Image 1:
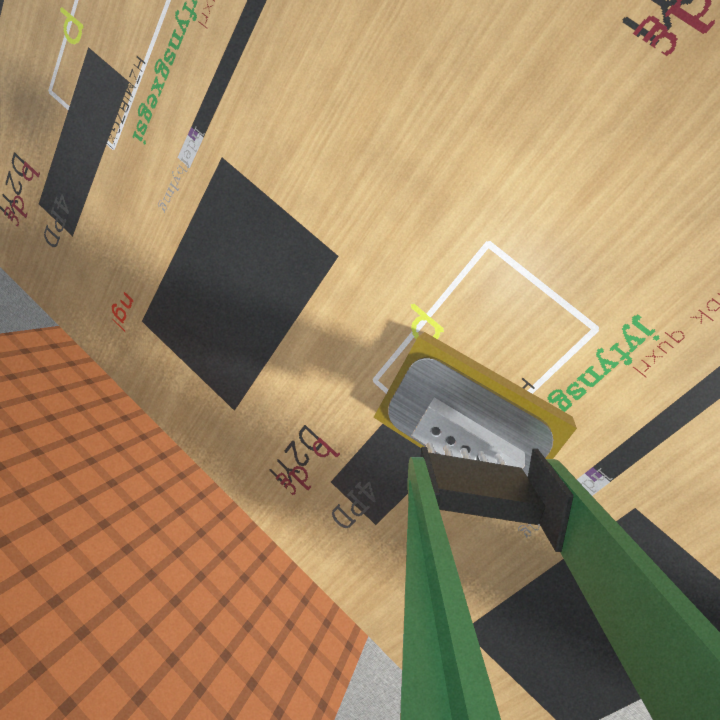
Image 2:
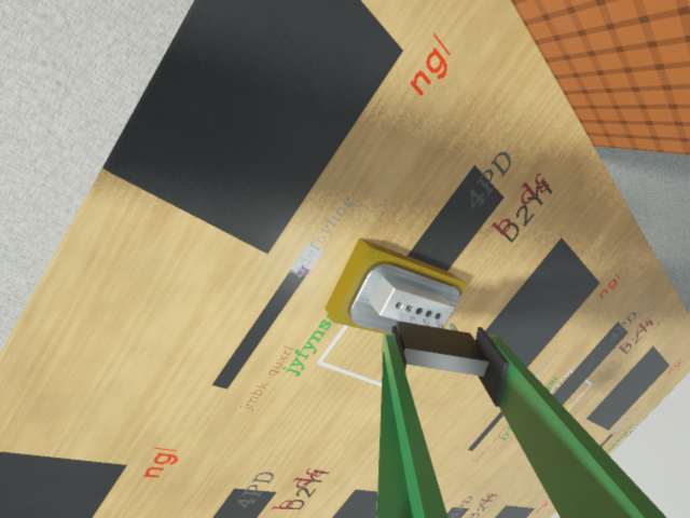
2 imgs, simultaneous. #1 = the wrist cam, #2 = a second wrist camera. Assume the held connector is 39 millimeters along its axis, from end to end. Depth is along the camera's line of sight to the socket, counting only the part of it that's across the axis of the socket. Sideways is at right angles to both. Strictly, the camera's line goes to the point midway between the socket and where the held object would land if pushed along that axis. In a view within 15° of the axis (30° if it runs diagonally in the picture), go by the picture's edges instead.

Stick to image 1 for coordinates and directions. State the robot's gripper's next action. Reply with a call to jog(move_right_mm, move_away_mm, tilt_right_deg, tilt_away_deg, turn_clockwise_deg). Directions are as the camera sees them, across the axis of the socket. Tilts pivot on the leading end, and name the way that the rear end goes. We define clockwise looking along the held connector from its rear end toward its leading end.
jog(0.7, 2.4, -21, -2, 15)
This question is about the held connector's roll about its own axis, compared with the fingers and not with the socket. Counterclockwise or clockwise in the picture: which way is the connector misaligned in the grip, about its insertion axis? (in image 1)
clockwise
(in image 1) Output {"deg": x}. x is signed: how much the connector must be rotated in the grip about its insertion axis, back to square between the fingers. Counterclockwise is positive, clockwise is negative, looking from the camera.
{"deg": 10}
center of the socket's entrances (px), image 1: (465, 450)
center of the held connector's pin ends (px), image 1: (463, 450)
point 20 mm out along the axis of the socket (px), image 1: (459, 469)
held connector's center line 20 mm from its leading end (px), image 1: (475, 476)
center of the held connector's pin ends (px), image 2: (425, 320)
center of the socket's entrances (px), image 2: (419, 311)
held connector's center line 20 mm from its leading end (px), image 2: (434, 339)
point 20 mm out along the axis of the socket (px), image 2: (439, 330)
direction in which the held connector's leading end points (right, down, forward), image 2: [0.00, -0.32, 0.95]
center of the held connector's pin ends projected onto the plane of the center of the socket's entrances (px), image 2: (419, 314)
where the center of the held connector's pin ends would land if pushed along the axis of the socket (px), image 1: (465, 445)
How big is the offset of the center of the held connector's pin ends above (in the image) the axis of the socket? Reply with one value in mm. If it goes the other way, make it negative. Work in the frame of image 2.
-1.5
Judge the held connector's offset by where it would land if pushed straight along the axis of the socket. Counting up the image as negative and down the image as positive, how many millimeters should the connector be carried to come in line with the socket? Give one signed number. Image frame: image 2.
-1.5 mm
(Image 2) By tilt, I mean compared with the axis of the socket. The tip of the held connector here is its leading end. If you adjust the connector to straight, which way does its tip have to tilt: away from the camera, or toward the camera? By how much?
Toward the camera, 18 degrees
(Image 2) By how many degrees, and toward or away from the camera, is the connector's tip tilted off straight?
18 degrees, away from the camera.
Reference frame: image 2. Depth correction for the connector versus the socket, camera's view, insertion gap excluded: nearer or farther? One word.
nearer
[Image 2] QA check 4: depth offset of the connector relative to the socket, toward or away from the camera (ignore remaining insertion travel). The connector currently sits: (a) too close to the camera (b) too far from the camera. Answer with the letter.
b
